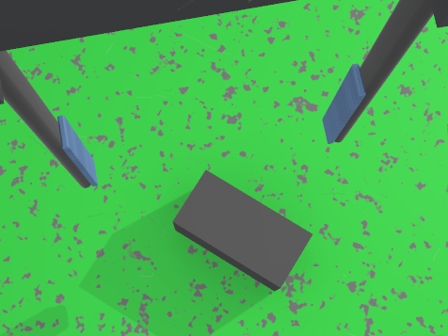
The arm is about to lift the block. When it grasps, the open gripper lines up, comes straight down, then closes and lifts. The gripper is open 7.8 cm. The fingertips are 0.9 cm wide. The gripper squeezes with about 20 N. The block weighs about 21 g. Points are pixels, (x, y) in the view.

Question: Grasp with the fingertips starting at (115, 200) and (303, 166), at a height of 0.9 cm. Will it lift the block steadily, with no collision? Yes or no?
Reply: No
